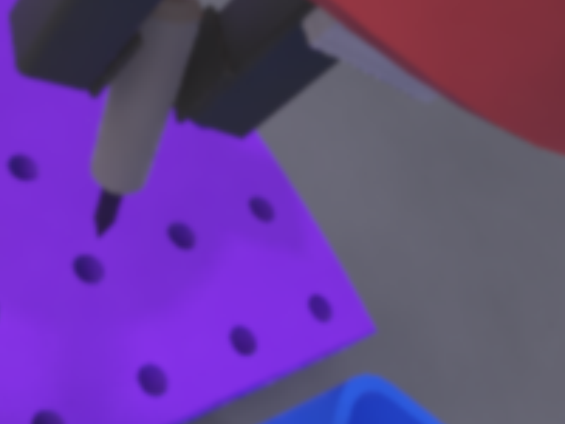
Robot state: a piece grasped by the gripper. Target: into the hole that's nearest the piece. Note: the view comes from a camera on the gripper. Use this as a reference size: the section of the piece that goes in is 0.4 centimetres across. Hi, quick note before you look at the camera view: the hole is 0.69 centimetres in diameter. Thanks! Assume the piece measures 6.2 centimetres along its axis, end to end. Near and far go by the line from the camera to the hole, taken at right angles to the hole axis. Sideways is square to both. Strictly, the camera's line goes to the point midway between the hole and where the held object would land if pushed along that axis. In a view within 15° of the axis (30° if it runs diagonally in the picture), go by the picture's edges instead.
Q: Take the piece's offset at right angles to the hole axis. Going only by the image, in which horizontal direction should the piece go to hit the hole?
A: Rightward
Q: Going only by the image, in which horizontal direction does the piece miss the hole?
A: Leftward
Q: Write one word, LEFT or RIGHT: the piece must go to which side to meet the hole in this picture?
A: RIGHT
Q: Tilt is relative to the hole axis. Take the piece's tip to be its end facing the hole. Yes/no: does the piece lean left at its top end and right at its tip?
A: yes
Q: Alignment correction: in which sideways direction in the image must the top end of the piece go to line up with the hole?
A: Right
